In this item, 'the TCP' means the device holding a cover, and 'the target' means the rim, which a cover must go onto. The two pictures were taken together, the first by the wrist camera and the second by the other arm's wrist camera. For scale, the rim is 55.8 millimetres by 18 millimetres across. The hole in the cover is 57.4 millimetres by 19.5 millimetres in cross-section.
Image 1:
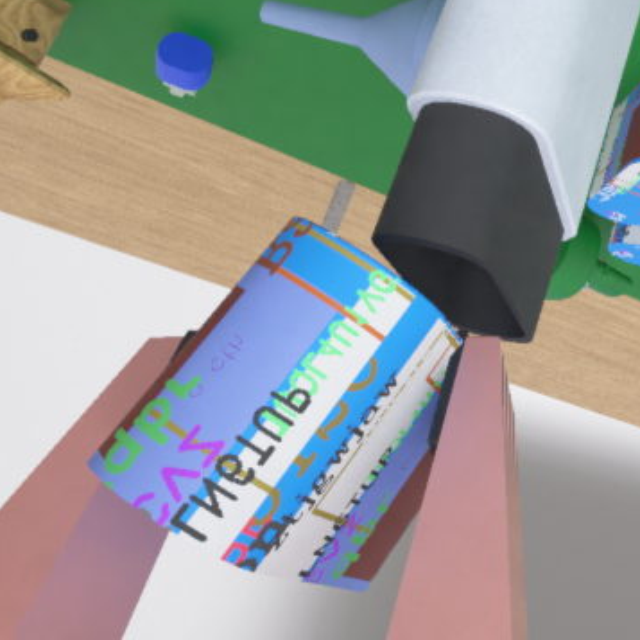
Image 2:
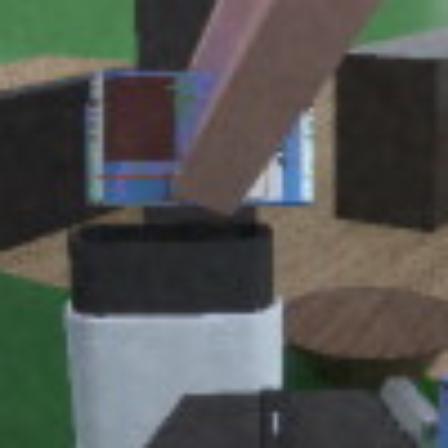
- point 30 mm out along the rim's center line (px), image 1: (396,492)
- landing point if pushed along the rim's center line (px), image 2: (202,227)
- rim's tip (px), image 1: (461,296)
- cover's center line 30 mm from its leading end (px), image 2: (201,96)
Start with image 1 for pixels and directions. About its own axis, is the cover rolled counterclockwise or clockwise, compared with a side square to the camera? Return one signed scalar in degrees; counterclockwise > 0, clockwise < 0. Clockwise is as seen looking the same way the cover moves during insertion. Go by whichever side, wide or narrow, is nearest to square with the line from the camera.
22
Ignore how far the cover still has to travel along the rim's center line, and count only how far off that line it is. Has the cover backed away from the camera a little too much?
No
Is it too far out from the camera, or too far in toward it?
Too far in toward the camera, 7 mm.
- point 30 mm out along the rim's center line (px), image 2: (165,123)
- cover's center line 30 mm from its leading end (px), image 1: (271,500)
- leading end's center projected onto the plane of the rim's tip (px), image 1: (423,274)
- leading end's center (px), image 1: (409,315)
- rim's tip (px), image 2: (169,232)
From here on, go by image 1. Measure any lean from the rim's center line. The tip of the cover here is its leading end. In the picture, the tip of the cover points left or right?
right
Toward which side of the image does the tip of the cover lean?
Right
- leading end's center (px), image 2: (201,205)
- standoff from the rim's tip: 6 mm
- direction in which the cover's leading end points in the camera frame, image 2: [0.01, 0.99, -0.11]
